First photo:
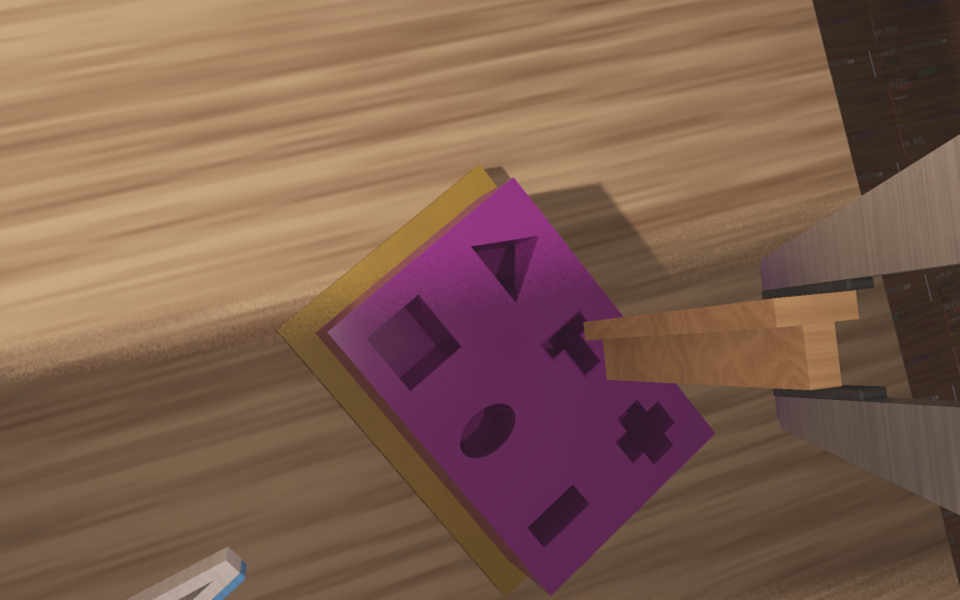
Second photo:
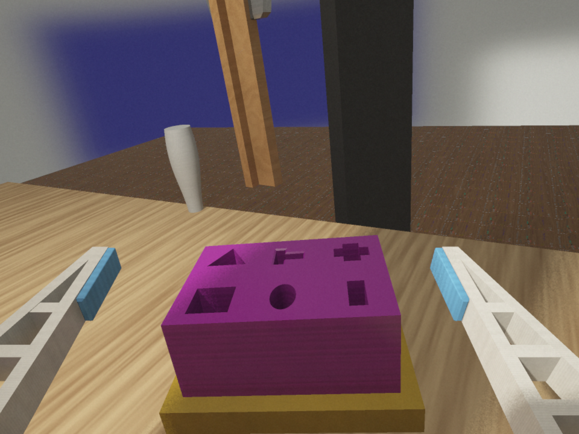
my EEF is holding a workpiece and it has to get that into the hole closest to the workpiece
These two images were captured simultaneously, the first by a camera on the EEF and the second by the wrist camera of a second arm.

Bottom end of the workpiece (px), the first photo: [614, 348]

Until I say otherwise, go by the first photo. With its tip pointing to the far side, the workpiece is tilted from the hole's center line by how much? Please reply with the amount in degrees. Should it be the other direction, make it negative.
1

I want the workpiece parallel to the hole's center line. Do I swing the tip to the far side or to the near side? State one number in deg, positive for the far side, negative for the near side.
-1
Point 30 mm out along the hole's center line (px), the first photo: [619, 349]
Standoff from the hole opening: 44 mm
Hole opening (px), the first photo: [578, 348]
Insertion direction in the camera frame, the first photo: [-0.26, 0.04, 0.97]
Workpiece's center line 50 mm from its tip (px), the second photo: [248, 74]

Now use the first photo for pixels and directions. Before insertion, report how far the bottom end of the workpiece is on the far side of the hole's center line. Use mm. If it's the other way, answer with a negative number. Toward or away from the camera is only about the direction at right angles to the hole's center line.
-7

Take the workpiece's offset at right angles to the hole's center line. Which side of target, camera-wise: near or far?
Near.
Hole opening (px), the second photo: [288, 255]
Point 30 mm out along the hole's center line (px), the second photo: [282, 204]

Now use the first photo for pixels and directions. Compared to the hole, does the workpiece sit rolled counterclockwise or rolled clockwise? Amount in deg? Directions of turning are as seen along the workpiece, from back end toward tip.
Clockwise, 35°

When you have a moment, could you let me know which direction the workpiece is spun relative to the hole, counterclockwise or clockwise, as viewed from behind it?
Clockwise
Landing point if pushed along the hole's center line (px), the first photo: [554, 347]

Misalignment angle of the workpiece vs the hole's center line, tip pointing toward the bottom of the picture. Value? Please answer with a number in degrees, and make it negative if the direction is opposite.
1
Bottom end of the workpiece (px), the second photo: [267, 183]
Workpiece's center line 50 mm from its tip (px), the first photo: [712, 345]
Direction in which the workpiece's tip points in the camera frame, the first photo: [-0.24, 0.07, 0.97]
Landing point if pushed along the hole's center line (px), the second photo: [278, 261]

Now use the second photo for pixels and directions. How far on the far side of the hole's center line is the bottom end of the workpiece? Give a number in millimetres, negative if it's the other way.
-5

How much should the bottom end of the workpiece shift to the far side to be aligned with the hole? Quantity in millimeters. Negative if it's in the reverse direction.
5
